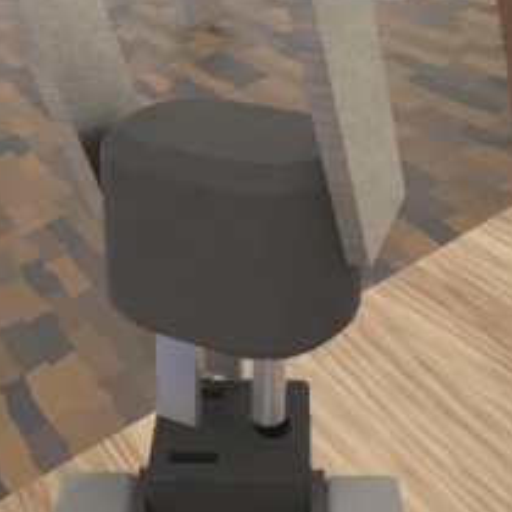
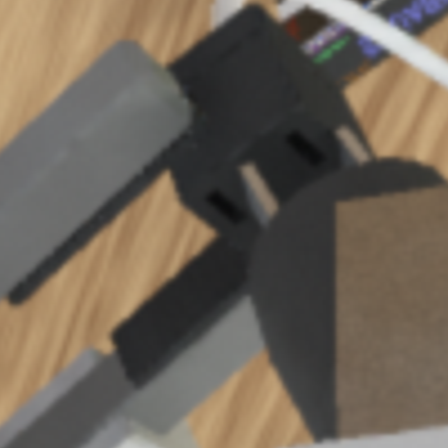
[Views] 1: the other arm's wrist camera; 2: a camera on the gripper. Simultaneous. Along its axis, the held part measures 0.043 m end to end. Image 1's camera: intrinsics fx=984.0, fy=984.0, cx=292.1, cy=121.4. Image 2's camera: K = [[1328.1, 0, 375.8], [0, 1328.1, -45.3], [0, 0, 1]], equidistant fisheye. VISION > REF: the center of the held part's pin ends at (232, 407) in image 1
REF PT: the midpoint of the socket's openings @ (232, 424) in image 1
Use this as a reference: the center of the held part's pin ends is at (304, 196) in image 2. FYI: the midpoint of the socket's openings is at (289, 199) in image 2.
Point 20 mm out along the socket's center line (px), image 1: (231, 313)
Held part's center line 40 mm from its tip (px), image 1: (233, 150)
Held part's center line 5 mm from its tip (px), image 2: (319, 218)
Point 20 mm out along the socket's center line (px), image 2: (333, 308)
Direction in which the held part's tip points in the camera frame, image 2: [-0.41, -0.41, 0.81]
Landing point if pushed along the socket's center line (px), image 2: (302, 189)
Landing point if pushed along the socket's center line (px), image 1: (232, 414)

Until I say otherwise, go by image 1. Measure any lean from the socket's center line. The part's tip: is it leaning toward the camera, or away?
toward

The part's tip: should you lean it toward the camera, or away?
away

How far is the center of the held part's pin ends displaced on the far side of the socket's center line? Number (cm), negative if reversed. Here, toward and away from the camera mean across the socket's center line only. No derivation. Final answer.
+0.21

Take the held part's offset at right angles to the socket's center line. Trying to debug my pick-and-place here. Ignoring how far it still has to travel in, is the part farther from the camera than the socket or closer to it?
Farther

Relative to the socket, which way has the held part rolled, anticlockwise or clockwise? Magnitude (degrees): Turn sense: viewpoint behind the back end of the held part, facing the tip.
Clockwise, 26°

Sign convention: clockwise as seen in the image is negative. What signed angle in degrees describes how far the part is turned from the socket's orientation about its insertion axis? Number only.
-26

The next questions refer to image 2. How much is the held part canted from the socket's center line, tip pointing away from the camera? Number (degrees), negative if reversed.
+3

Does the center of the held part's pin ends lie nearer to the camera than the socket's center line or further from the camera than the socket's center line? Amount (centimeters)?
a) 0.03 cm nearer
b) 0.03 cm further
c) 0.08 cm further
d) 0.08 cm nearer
d
